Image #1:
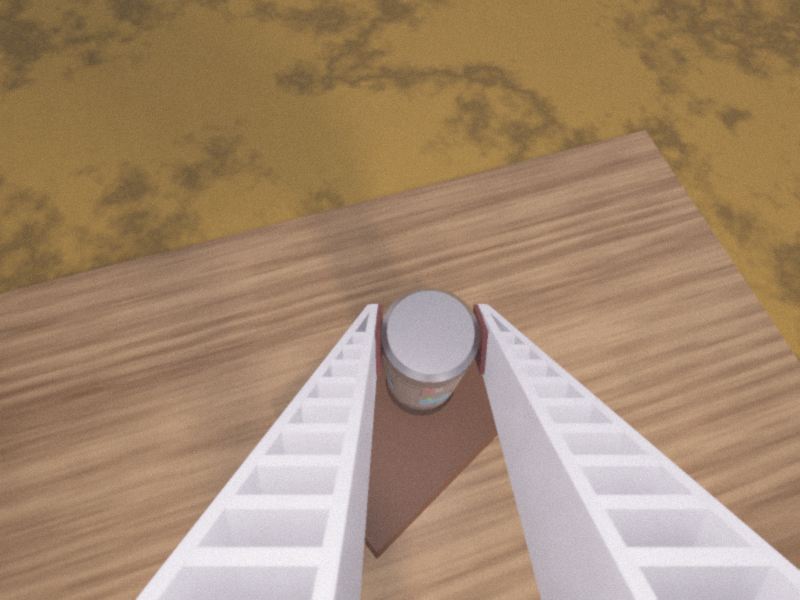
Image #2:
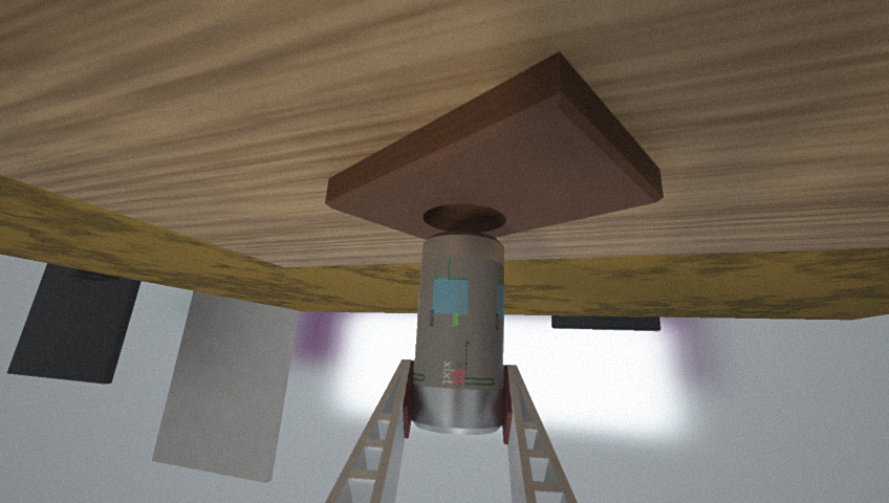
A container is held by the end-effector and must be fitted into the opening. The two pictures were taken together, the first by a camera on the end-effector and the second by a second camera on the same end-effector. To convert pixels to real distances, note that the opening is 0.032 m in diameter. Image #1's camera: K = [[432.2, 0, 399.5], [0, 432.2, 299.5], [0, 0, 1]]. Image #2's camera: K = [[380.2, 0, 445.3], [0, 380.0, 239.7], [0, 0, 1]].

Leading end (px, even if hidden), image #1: [421, 374]
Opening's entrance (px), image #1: [420, 380]
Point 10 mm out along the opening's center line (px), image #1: [421, 375]
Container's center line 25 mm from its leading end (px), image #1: [424, 361]
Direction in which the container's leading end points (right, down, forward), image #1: [0.00, 0.37, 0.93]
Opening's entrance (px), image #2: [464, 220]
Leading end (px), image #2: [463, 242]
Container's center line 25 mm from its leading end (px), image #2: [460, 308]
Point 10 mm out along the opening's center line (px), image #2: [463, 245]
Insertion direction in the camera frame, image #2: [0.05, -0.95, 0.29]
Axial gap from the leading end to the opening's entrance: 8.8 mm
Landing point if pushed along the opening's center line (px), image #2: [464, 220]
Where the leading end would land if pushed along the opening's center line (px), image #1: [420, 379]
